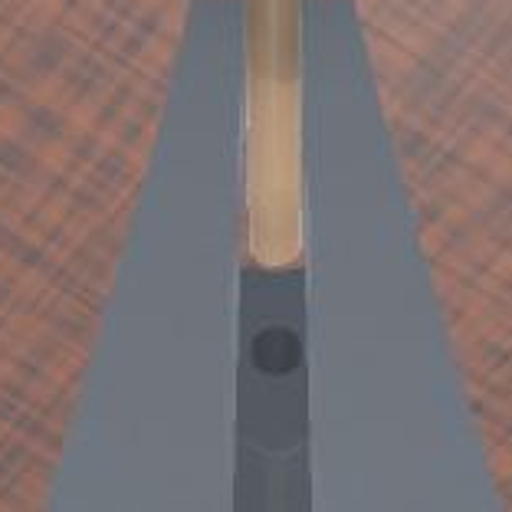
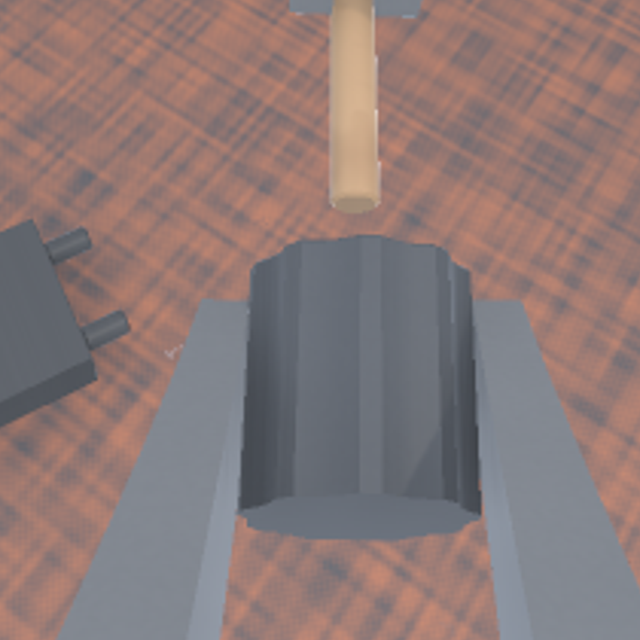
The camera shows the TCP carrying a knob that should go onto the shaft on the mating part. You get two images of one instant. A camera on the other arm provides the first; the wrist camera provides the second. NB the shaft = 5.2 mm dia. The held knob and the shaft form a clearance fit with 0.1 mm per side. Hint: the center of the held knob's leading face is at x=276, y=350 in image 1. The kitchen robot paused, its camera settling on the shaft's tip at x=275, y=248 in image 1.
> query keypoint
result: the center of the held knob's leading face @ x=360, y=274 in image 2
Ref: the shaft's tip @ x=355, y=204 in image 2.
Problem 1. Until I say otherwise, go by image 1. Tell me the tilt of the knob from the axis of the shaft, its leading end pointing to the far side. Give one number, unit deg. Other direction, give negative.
-1
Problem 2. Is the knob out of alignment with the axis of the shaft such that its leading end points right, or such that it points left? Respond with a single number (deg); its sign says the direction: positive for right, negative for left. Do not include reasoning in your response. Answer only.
1
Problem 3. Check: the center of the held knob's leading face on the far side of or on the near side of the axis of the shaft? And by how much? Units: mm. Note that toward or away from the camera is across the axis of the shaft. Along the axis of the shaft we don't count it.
Near side, 4.0 mm
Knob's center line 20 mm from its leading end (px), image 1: x=274, y=485
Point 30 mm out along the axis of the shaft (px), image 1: x=277, y=458
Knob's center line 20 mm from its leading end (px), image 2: x=359, y=490
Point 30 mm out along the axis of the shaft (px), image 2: x=360, y=507
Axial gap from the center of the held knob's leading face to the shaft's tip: 9.3 mm
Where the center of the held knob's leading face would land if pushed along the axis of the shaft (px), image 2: x=358, y=188
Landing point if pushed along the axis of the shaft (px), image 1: x=275, y=280
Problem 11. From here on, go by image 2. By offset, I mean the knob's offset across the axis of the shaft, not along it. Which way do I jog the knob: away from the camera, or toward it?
away
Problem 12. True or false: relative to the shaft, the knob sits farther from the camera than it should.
False
